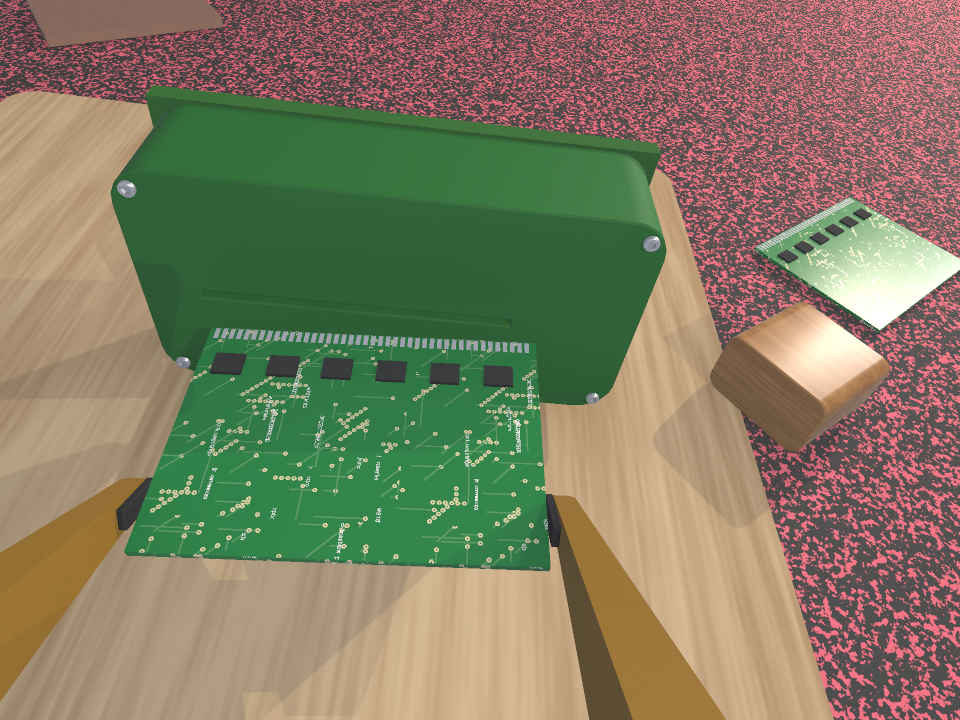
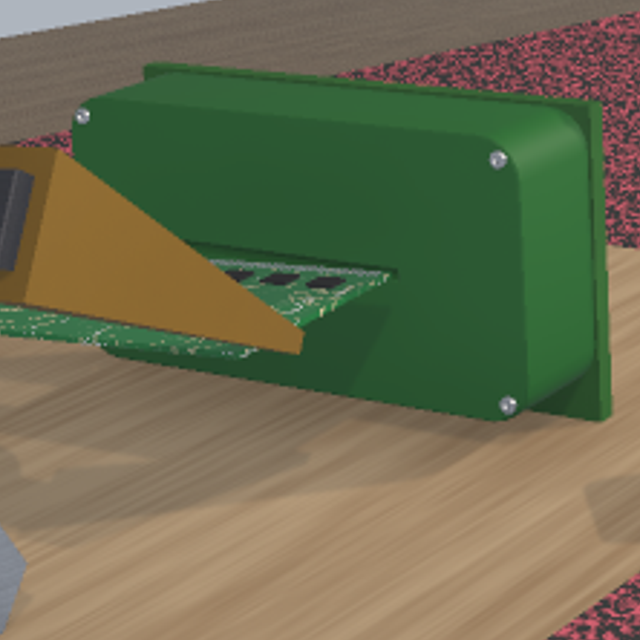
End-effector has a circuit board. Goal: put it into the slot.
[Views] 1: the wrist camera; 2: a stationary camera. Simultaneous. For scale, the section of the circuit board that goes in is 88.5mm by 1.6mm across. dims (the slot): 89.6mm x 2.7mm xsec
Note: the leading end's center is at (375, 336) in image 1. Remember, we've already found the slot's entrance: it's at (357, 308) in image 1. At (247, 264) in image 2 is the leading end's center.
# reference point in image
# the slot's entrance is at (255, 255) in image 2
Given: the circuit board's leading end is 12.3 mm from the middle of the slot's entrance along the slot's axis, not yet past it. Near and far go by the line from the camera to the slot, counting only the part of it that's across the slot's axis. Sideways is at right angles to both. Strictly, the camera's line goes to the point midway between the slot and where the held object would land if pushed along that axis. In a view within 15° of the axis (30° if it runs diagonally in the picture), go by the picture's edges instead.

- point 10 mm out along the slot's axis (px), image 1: (352, 333)
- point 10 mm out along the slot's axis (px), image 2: (232, 265)
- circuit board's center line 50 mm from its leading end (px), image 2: (128, 322)
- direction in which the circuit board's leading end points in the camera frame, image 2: [0.54, -0.22, 0.81]
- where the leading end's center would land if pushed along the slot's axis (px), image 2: (275, 252)
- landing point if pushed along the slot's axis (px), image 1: (380, 306)
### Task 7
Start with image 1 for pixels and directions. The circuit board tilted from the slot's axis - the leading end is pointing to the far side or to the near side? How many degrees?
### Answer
near side, 1°
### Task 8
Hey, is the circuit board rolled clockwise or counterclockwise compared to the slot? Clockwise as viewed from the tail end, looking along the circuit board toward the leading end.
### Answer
counterclockwise
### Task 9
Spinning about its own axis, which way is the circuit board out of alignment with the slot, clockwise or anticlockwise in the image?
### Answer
It's out anticlockwise.
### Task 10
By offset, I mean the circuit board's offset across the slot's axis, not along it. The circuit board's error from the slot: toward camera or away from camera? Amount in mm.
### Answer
Toward camera, 2.7 mm.
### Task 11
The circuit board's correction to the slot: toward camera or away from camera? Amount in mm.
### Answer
Away from camera, 2.7 mm.
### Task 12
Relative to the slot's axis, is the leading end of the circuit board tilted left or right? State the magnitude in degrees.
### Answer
left, 1°
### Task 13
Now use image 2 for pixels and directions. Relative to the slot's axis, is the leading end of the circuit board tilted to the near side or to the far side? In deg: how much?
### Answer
0°
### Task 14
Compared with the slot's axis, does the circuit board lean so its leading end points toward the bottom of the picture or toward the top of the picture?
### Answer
up
